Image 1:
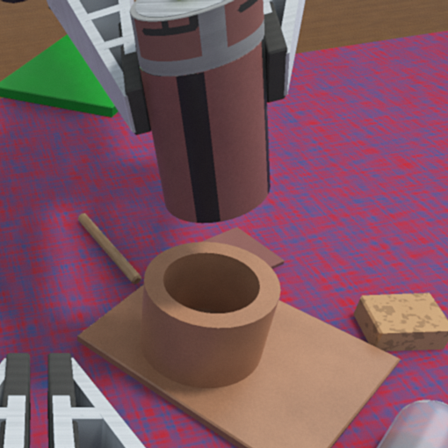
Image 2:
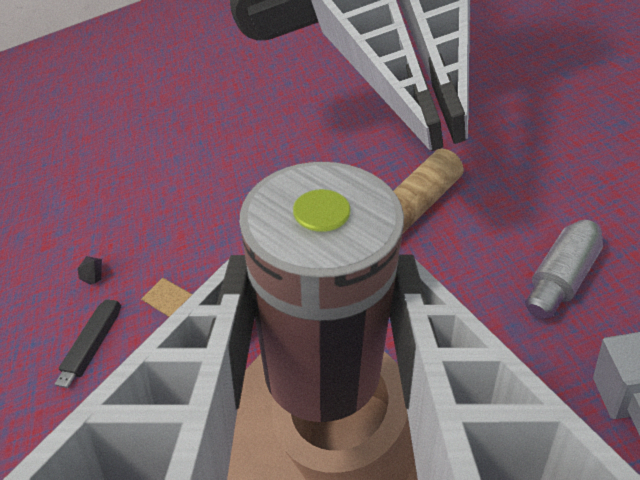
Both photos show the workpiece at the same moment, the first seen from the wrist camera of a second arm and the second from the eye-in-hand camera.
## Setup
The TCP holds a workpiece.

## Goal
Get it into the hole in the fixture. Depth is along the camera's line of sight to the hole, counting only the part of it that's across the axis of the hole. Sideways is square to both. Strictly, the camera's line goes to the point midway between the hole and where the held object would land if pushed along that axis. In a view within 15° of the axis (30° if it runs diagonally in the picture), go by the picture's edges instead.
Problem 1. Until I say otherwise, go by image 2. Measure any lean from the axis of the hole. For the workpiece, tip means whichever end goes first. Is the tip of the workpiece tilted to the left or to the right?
The tip is tilted to the left.

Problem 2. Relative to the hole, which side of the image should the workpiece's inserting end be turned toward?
Right

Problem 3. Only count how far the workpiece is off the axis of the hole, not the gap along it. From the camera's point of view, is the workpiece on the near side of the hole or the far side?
The near side.

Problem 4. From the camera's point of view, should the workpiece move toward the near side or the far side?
Toward the far side.

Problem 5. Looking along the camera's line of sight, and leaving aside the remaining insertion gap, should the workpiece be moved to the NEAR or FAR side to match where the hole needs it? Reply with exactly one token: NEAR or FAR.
FAR

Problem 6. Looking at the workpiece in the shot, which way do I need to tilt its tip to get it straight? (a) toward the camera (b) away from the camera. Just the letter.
a

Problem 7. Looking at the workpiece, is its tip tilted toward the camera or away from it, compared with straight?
away
